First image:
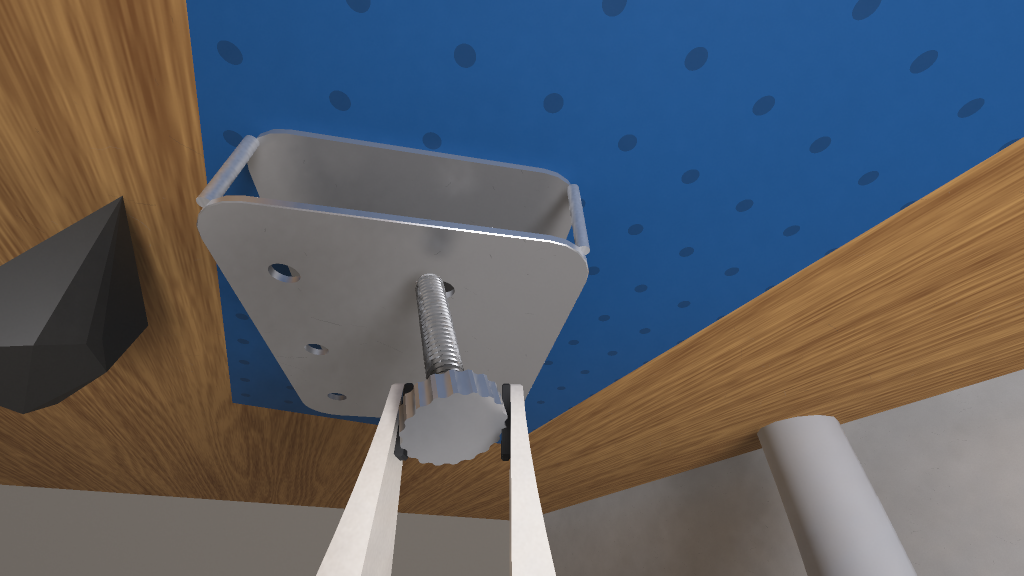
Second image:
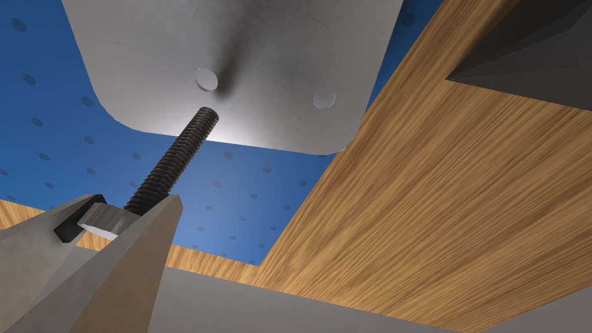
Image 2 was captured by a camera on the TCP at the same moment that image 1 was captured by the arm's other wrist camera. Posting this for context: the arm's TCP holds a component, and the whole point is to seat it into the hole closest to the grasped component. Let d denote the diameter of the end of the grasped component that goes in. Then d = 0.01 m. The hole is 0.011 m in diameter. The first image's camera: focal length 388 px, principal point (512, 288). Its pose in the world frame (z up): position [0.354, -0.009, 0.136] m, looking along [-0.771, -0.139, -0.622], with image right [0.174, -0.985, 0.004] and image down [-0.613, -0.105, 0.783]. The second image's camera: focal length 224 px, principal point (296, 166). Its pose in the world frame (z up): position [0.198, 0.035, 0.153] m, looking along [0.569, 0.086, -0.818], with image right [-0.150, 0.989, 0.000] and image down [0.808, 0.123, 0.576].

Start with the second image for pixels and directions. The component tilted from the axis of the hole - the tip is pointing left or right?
Right

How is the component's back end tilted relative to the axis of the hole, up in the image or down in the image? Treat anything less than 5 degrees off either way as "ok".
Down

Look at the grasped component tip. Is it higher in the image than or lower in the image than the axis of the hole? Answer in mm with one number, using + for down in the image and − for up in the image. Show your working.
Tip at (209, 114), hole at (206, 80)
Gap along the axis ≈ 8.5 mm
Pushed straight in, it lands at (215, 107)
Its miss has a component of 28.3 px down in the image
Scale that way ≈ 2.08 px/mm
Offset = 28.3 / 2.08 = 13.6 mm
Answer: 13.6
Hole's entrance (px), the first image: (440, 289)
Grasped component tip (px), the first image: (429, 284)
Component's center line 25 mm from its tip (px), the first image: (437, 328)
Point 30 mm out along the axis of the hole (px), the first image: (431, 358)
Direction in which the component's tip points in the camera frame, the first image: [-0.26, -0.53, 0.81]
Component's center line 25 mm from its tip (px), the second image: (181, 153)
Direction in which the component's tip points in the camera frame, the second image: [0.25, -0.78, 0.57]
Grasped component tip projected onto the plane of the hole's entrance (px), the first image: (432, 266)
